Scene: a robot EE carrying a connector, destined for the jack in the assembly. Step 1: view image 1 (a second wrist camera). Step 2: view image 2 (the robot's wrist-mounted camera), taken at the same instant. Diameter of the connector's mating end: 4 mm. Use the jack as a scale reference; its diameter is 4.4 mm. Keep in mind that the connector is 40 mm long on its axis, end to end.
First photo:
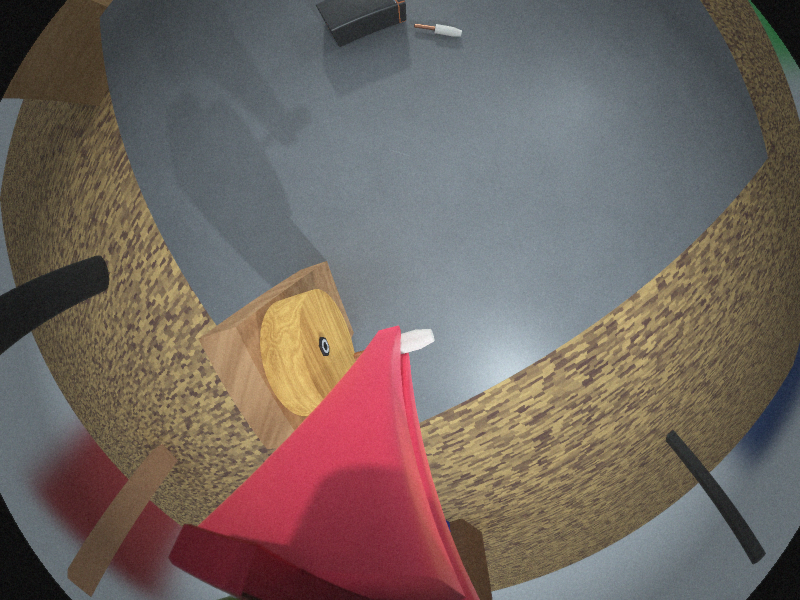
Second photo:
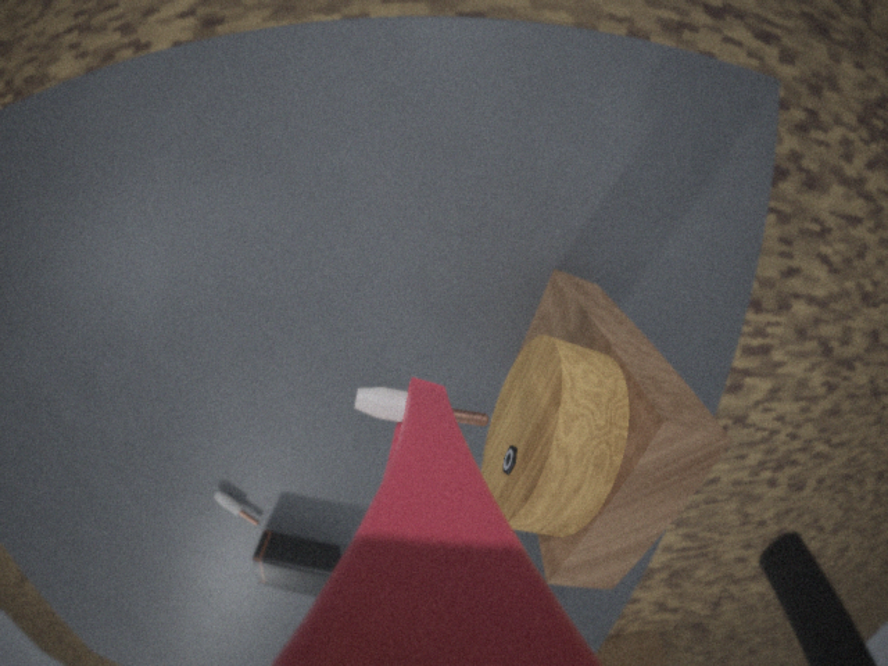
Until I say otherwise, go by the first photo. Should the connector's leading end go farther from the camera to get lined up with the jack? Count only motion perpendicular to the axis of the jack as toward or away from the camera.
no
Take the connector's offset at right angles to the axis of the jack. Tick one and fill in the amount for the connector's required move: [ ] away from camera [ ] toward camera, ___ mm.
Toward camera, 7.1 mm
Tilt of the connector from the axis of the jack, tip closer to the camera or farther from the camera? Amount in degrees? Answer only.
6.1° farther
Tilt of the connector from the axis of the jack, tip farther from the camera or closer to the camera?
farther
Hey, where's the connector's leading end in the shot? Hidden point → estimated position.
(355, 356)
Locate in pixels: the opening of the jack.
(325, 346)
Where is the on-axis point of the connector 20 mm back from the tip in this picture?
(391, 346)
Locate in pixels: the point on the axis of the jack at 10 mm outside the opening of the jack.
(343, 341)
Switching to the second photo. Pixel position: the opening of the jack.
(508, 459)
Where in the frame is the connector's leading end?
(487, 420)
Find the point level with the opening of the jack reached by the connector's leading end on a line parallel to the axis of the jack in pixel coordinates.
(520, 428)
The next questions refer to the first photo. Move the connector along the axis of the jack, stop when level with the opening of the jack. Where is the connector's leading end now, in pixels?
(335, 361)
